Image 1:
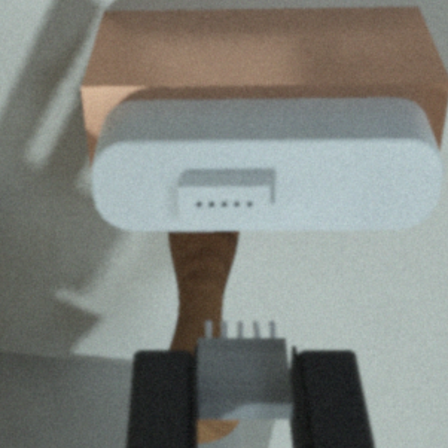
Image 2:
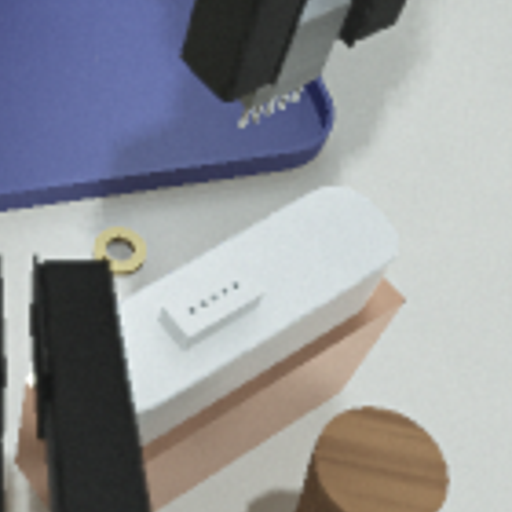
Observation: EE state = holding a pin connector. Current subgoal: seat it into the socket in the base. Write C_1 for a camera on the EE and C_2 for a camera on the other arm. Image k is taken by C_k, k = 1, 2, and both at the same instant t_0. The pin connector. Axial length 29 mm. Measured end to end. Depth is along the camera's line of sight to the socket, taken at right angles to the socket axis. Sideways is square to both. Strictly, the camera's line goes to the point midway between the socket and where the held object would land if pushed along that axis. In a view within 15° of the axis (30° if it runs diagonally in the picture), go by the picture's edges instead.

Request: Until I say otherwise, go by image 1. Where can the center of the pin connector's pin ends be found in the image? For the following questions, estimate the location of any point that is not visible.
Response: (240, 322)
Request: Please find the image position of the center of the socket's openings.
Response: (224, 204)
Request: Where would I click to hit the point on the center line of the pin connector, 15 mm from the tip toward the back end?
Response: (242, 367)
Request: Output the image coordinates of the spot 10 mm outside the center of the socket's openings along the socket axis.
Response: (224, 224)
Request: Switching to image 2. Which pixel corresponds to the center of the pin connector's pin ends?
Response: (267, 113)
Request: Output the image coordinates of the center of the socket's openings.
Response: (214, 297)
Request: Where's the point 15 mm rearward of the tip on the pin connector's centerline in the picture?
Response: (287, 61)
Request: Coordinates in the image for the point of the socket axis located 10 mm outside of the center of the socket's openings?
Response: (222, 276)
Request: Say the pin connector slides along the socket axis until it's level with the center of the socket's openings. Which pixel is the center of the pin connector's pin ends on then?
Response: (208, 270)
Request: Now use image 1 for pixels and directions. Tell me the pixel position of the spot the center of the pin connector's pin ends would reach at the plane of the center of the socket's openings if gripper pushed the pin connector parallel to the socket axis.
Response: (238, 181)
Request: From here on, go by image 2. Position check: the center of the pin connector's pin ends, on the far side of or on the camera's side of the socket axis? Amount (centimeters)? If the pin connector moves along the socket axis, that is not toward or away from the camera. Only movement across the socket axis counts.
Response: 0.72 cm to the far side
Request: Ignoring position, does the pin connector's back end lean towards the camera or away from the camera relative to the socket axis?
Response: Away
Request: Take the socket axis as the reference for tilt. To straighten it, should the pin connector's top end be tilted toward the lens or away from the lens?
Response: Toward the lens, 2.0 degrees.
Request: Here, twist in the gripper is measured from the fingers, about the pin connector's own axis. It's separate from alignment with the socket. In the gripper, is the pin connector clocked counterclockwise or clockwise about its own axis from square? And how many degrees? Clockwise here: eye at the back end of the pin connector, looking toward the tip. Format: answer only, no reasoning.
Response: 0.0 degrees
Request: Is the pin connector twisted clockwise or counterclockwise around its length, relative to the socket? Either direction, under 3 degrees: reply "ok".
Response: ok
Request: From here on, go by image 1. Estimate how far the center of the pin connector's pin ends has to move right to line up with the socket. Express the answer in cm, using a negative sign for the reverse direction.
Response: -0.39
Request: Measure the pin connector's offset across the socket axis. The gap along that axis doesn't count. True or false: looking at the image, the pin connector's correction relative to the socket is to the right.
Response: False
